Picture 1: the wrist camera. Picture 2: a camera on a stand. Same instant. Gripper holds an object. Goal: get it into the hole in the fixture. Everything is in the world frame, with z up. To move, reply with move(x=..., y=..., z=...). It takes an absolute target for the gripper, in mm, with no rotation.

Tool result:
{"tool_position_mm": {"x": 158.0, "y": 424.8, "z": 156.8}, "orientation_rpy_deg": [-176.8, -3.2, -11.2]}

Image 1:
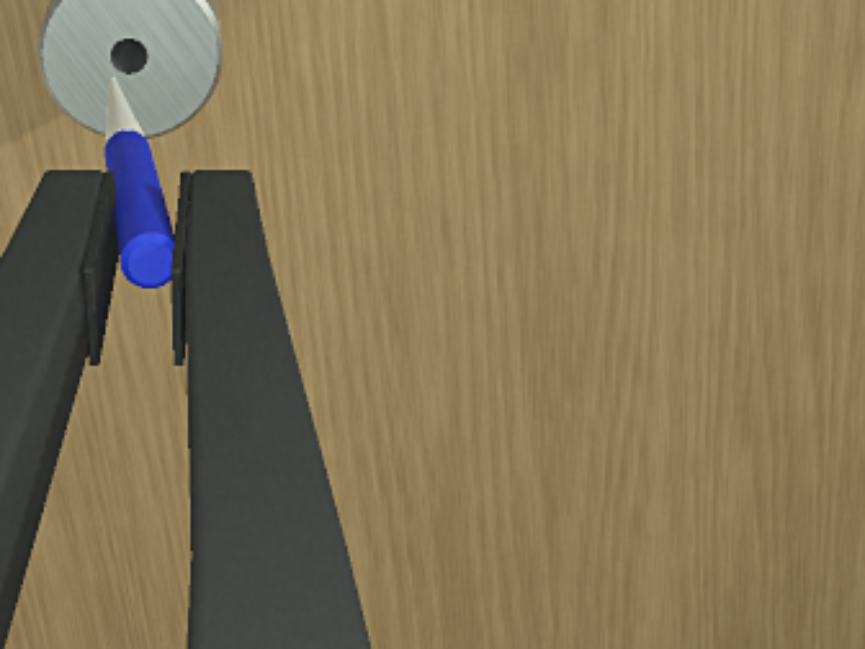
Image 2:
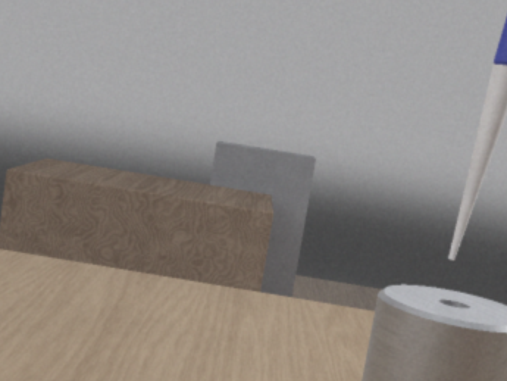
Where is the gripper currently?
{"x": 158.0, "y": 424.8, "z": 156.8}
